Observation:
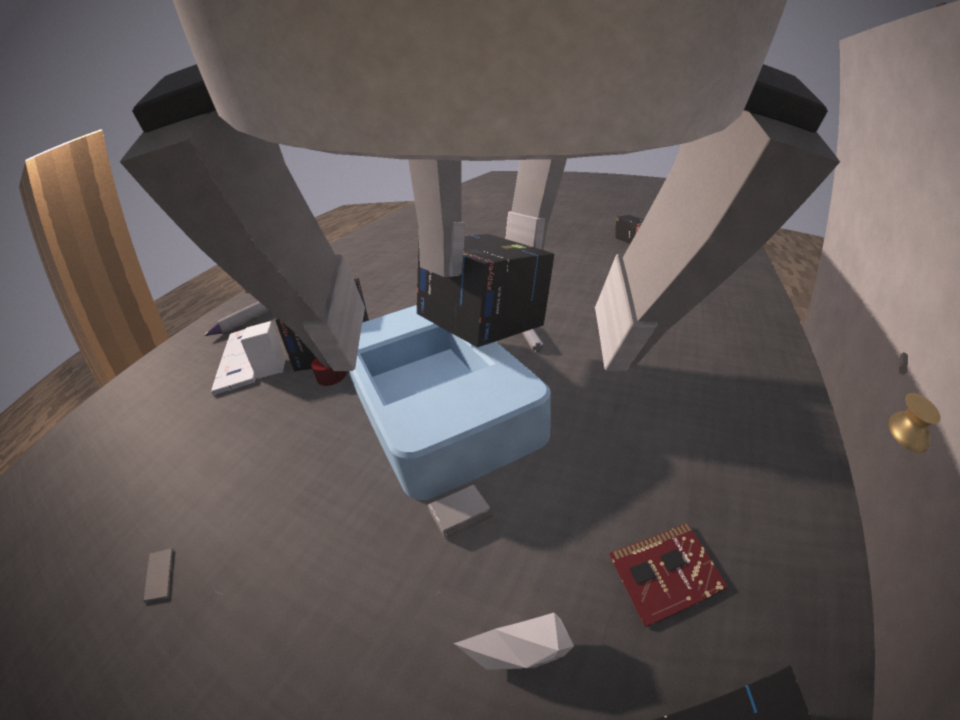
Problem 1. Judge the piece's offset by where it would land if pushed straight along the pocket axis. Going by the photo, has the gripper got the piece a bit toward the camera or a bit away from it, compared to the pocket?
A bit away from the camera, 16.9 mm.
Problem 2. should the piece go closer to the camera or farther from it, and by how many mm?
closer to the camera, 16.9 mm
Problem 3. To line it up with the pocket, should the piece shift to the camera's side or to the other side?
the camera's side
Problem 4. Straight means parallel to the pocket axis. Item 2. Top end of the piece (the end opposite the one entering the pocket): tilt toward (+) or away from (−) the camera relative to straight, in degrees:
-4°
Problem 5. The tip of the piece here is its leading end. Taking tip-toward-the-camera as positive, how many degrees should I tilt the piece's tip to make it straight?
-4 degrees
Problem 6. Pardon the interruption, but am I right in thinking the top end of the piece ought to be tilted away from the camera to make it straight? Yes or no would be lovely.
No
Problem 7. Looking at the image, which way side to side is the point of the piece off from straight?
Left
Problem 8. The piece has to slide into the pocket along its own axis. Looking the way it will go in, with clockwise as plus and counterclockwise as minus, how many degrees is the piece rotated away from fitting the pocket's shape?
-15°
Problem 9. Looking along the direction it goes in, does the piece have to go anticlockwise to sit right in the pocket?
No
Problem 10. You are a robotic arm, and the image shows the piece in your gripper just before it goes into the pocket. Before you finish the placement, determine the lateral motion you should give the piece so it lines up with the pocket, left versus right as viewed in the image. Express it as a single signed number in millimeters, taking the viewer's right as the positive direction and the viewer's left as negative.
-36.7 mm
